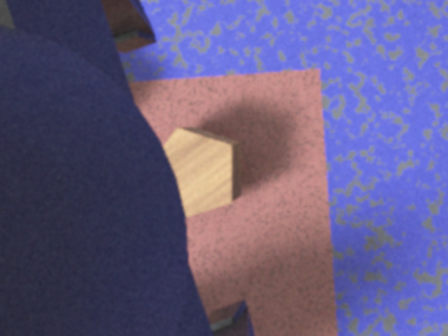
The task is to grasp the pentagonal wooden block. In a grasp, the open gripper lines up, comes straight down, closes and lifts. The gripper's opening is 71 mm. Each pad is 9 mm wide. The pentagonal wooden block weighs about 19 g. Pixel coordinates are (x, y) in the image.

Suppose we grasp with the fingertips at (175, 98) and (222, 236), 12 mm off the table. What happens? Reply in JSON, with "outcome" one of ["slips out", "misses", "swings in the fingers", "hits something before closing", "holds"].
{"outcome": "holds"}
